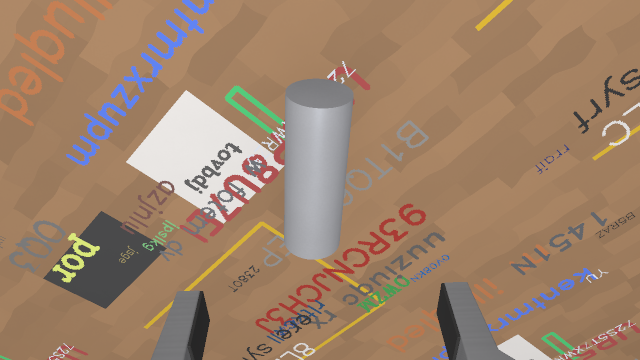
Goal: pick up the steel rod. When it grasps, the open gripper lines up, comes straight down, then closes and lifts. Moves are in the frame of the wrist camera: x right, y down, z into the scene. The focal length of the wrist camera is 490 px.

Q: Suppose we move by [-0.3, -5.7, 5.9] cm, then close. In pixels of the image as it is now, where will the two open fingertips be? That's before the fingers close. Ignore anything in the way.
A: [230, 137] and [397, 132]

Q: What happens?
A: It's held firmly, and lifts cleanly.
